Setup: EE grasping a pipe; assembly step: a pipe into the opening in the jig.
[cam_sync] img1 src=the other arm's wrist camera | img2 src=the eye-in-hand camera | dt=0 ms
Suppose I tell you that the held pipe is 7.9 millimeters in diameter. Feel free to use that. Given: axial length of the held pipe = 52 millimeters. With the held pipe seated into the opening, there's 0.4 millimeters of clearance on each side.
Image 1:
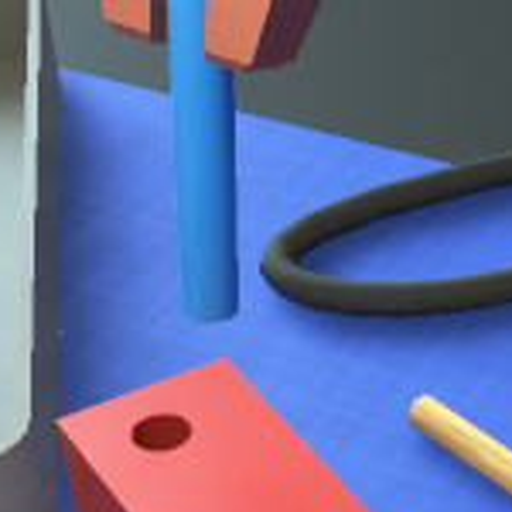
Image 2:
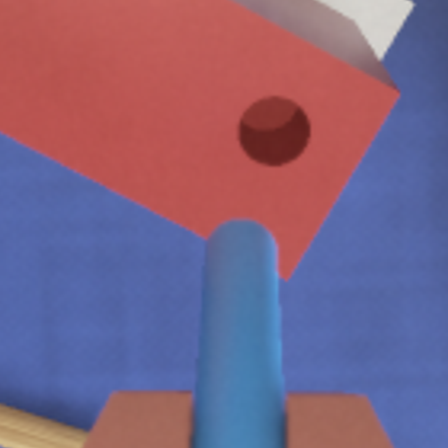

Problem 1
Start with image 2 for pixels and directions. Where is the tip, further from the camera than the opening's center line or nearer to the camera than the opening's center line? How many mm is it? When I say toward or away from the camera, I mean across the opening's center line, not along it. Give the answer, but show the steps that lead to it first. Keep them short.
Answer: Image 2: tip at [240, 251], opening at [274, 131]
Image 1: tip at [210, 307], opening at [161, 432]
Let g be the gap along the axis, d the offset away from image 2's camera, and s the offset to the right in image 2
s ≈ -6.4 mm
In image 2 it looks 11.8 mm out along the axis: 0.29 g + 0.96 d + 0.06 s = 11.8
In image 1 it looks 15.4 mm out along the axis: 0.81 g + 0.51 d + 0.29 s = 15.4
Solving: g = 16.4 mm, d = 7.7 mm
Answer: Further, 7.7 mm
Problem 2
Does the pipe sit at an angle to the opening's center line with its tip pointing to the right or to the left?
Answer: Right
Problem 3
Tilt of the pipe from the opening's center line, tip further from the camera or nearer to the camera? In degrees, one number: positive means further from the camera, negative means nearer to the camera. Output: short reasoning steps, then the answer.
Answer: If it were straight, the pipe would be seen about 21° from end-on
It's seen about 25° from end-on
Its rear end leans 25 - 21 = 4° further from the camera, so its tip points nearer to the camera
Answer: -4
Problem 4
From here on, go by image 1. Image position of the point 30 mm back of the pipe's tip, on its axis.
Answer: [202, 89]
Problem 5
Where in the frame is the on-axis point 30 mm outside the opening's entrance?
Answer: [128, 240]
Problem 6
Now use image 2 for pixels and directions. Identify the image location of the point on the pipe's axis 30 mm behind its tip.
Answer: [239, 398]
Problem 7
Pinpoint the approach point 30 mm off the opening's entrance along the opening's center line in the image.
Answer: [296, 216]
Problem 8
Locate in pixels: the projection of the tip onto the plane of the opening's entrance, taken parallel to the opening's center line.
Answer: [234, 201]
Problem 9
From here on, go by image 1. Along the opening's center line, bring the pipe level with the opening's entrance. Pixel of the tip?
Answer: [223, 408]
